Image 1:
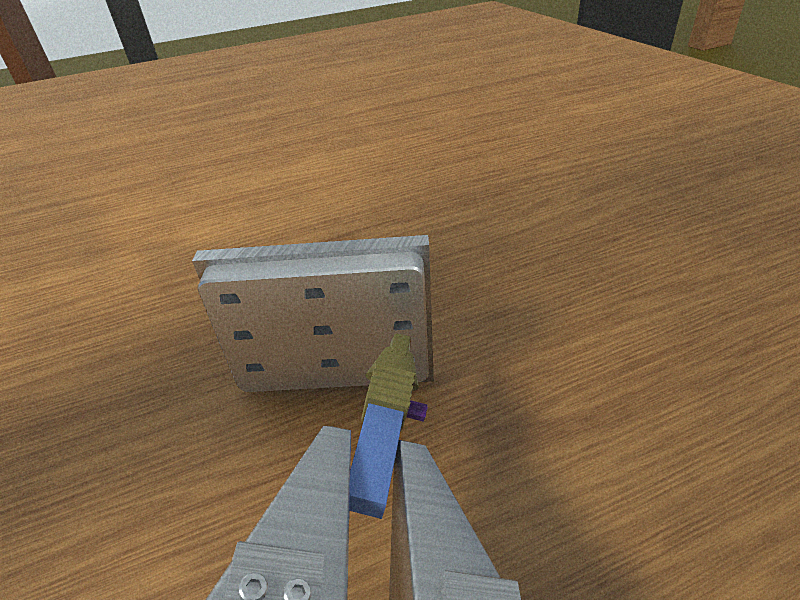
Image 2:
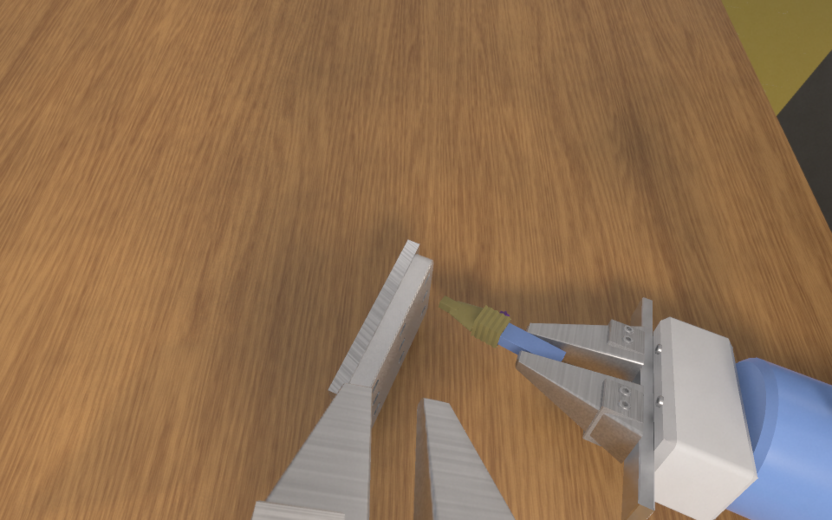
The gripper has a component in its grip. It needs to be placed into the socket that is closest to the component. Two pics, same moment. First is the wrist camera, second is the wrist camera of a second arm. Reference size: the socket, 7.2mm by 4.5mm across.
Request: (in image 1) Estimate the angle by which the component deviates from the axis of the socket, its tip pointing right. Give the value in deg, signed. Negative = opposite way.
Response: 10
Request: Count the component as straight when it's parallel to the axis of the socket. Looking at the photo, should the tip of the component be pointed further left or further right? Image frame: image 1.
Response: It should be pointed further left.
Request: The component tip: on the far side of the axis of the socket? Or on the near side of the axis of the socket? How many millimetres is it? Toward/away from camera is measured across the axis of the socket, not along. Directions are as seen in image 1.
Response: Near side, 2.3 mm
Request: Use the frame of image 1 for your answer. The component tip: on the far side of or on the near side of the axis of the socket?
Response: Near side
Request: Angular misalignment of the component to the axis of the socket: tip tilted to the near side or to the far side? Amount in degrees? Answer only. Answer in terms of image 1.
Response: Far side, 5°
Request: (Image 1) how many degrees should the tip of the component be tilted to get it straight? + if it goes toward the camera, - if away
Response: +5°
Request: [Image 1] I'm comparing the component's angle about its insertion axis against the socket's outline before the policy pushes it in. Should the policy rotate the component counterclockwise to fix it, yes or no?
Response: Yes.
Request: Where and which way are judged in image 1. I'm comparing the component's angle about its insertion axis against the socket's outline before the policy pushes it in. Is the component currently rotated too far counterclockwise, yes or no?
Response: No.
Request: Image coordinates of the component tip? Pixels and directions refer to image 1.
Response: [401, 339]
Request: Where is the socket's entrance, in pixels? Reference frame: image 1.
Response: [402, 325]
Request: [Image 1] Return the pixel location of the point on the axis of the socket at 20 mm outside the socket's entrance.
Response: [404, 366]
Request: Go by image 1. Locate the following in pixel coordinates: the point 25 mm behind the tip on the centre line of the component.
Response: [390, 390]
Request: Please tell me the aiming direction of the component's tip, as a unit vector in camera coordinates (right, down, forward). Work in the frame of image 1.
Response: [0.16, -0.57, 0.81]
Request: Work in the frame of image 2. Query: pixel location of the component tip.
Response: [442, 300]
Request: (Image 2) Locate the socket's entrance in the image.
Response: [425, 295]
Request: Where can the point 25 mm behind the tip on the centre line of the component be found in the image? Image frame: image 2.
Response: [485, 323]
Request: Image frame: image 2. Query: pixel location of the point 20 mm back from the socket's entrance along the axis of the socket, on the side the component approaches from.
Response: [461, 309]
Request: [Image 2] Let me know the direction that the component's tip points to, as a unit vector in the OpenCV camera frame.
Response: [-0.84, -0.43, 0.33]
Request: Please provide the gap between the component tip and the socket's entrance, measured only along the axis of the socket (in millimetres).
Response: 9.4 mm
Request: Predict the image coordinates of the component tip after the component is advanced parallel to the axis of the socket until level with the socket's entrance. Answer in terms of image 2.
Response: [425, 294]
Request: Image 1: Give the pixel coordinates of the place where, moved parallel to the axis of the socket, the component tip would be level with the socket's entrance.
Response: [401, 320]
